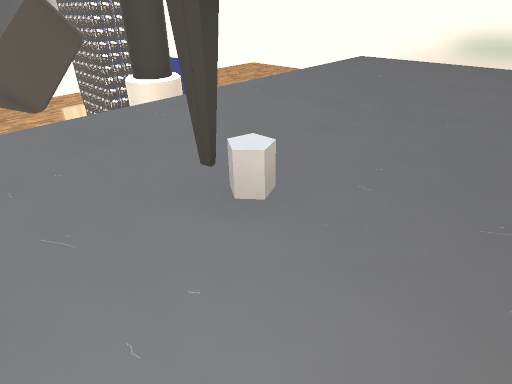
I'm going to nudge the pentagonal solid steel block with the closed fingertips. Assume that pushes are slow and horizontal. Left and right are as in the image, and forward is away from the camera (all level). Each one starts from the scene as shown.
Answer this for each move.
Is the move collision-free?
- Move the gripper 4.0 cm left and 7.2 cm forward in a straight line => Yes
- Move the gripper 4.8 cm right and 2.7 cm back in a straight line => Yes
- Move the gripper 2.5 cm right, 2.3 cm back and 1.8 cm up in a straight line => Yes
